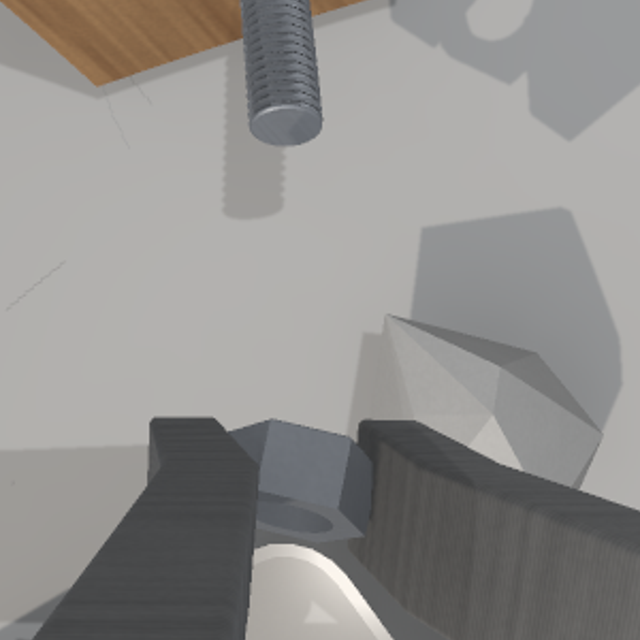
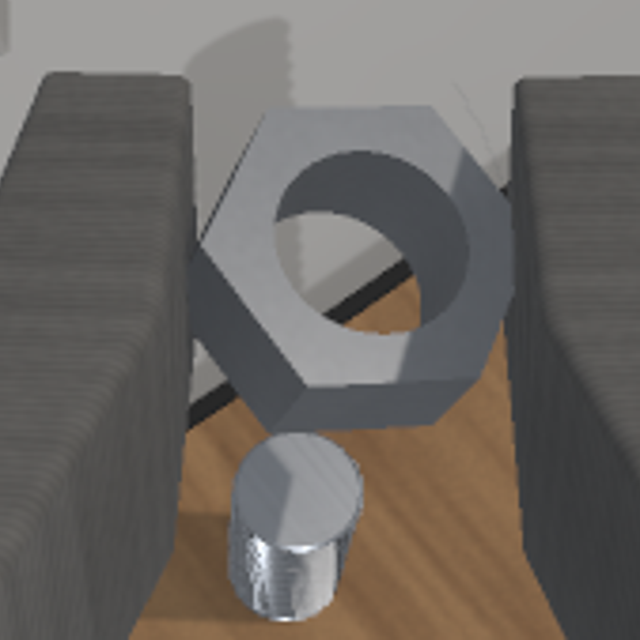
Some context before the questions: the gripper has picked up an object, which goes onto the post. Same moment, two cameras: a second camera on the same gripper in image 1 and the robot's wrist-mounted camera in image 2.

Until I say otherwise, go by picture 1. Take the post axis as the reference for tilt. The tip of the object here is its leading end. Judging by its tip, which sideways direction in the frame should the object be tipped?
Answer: Left
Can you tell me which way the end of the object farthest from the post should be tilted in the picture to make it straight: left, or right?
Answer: Right
